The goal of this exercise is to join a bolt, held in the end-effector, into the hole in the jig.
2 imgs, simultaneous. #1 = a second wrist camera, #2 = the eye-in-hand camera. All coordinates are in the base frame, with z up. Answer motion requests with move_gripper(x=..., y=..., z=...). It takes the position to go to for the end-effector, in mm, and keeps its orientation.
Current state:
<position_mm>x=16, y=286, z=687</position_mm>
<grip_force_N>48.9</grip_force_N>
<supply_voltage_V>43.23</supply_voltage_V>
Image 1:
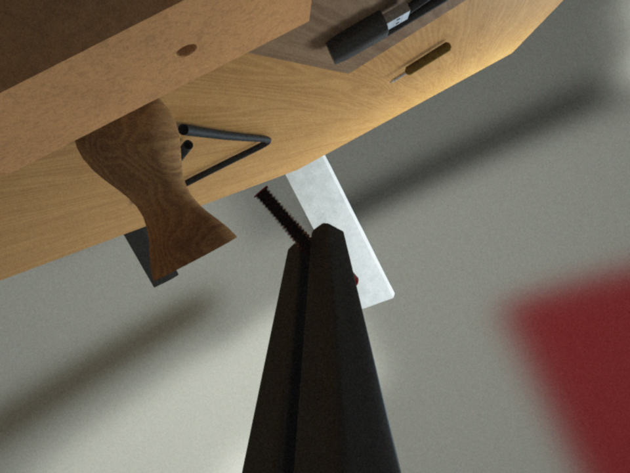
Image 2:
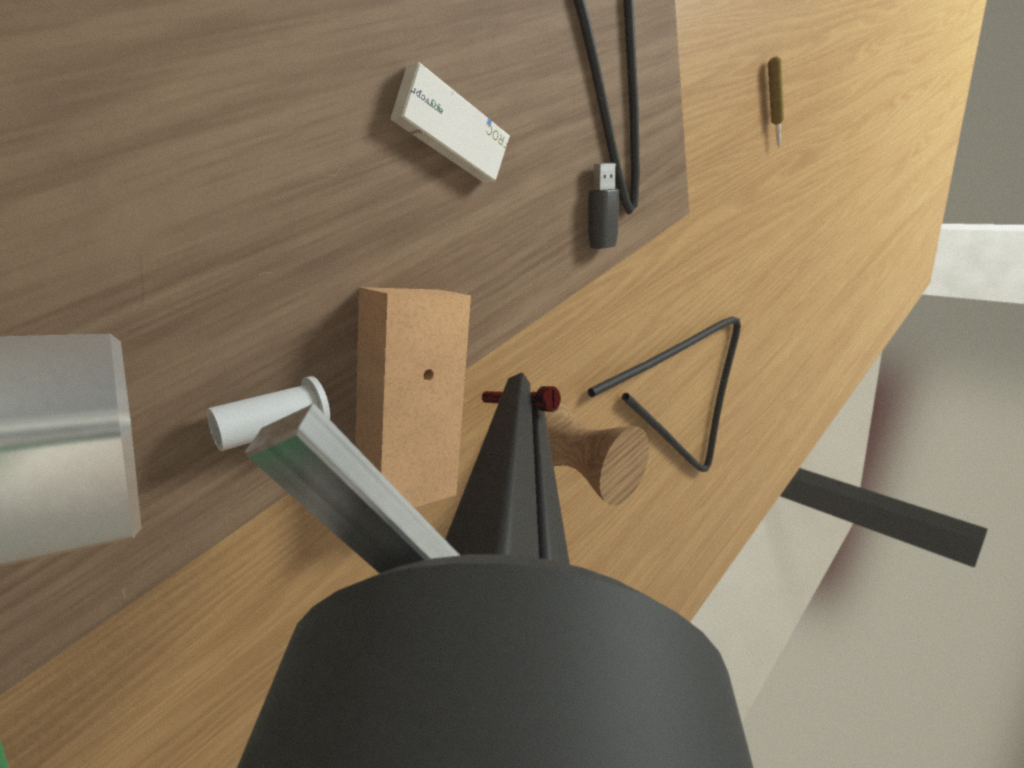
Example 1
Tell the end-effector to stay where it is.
move_gripper(x=16, y=286, z=687)

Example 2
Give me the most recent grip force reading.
48.9 N

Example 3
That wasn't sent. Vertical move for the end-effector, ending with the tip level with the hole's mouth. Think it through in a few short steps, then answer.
Now at x=16, y=286, z=687
Move by x=0, y=0, z=-32
x: 16 + 0 = 16
y: 286 + 0 = 286
z: 687 - 32 = 655
Answer: move_gripper(x=16, y=286, z=655)
